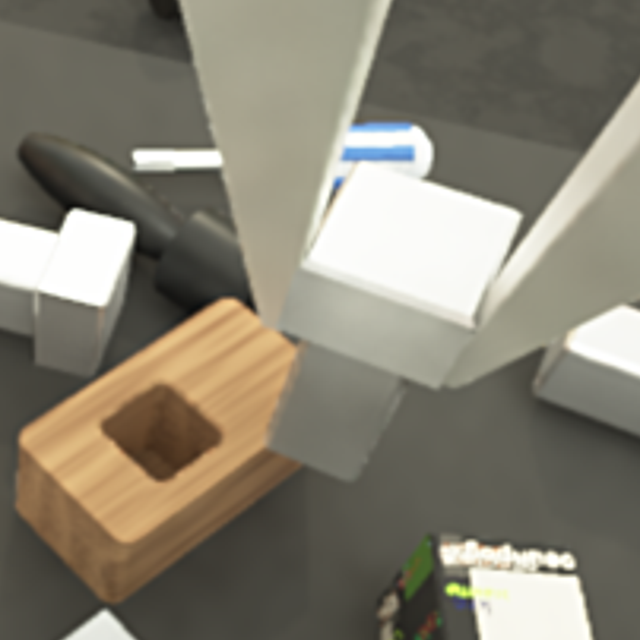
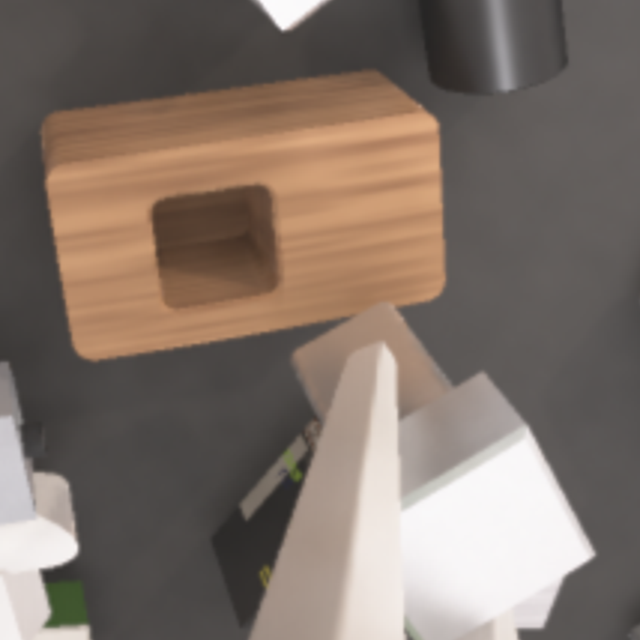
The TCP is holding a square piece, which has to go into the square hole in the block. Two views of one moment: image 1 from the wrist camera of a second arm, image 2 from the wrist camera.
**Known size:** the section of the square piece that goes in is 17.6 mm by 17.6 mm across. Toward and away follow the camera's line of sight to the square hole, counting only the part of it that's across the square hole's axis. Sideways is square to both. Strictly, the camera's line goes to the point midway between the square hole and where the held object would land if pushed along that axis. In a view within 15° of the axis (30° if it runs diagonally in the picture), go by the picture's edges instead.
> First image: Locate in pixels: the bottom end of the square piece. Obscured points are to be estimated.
(321, 433)

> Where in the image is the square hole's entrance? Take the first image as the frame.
(161, 429)

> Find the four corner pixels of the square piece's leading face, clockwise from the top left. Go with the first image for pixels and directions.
(296, 388), (376, 419), (348, 480), (266, 446)

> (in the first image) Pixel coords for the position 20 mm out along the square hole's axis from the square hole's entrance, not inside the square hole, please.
(178, 362)

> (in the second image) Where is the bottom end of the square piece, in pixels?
(360, 366)

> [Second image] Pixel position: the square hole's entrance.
(217, 249)

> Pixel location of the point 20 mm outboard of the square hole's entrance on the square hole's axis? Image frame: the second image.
(244, 309)

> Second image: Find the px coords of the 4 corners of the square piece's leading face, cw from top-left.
(294, 354), (382, 303), (423, 376), (338, 425)

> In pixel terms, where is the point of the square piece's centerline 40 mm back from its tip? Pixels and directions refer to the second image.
(451, 512)

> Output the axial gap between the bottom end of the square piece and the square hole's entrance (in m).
0.0052 m

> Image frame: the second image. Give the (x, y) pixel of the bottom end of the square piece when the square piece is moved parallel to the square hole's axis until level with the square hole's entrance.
(350, 350)

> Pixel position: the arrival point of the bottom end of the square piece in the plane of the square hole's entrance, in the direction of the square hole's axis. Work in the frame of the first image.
(313, 449)

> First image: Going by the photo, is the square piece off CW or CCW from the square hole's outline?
It's off 22° CCW.

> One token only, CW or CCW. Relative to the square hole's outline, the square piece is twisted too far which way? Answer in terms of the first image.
CCW

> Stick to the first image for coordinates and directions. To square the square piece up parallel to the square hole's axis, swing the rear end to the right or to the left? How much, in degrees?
right, 1°

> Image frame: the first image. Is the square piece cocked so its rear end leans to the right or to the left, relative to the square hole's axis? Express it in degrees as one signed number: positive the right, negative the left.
-1

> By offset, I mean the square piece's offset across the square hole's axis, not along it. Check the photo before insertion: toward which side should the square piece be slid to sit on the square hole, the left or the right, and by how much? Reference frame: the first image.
The left, 27.4 mm

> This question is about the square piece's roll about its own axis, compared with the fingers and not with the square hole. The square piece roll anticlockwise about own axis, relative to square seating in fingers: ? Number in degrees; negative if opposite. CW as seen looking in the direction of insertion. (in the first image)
-4

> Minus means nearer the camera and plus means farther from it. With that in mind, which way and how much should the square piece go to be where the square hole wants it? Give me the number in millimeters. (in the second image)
-26.2 mm

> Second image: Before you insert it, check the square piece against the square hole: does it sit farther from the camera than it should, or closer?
Farther

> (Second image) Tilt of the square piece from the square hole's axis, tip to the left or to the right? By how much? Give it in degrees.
0°
